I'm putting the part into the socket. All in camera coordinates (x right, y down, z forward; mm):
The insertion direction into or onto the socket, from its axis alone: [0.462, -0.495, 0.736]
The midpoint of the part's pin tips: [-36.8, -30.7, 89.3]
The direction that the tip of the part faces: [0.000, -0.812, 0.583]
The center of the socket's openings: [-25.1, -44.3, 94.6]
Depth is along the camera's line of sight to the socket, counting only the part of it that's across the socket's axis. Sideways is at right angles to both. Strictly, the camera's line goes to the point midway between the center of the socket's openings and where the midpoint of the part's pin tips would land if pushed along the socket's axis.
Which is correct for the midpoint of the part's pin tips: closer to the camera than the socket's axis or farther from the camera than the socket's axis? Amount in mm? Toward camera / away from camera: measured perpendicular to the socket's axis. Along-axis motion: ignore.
Farther, 6.9 mm
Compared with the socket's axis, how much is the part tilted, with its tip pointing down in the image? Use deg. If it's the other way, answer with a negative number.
-27
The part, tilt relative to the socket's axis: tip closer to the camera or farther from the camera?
Farther
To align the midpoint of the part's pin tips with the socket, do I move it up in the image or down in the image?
Up
